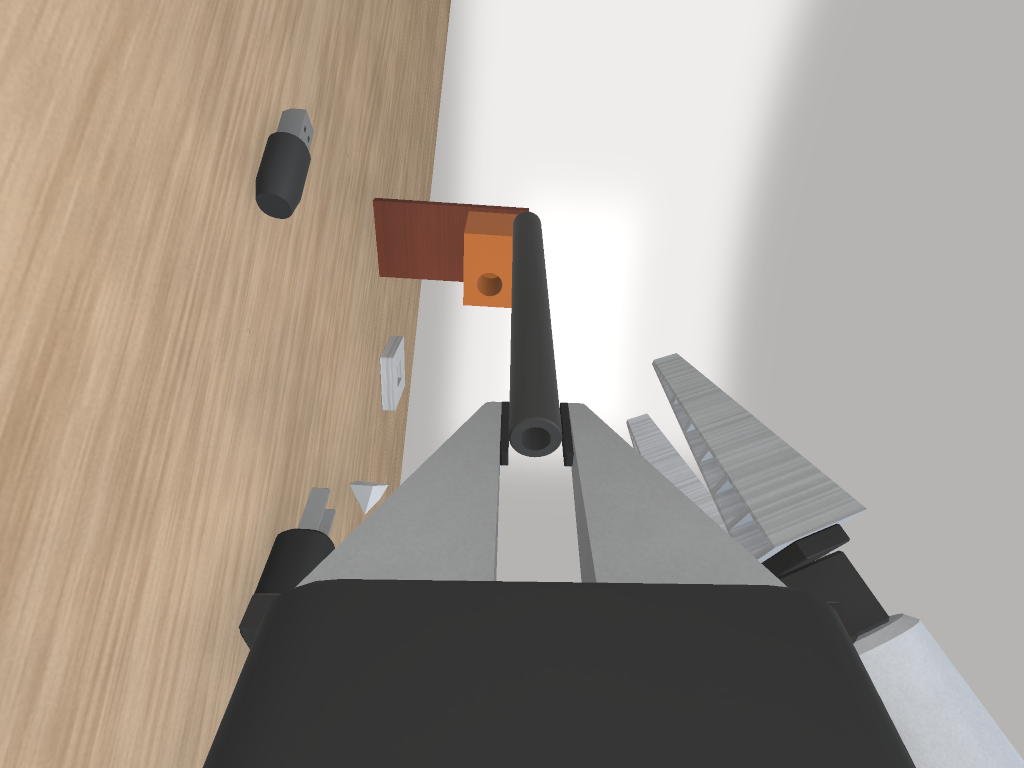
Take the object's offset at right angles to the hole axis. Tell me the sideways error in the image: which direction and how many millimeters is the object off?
Right, 16.4 mm
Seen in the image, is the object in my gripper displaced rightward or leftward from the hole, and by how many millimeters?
Rightward, 16.4 mm
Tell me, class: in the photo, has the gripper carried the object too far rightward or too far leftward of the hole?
It has carried it too far rightward.
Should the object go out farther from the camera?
Yes
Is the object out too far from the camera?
No
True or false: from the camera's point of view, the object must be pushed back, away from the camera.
True
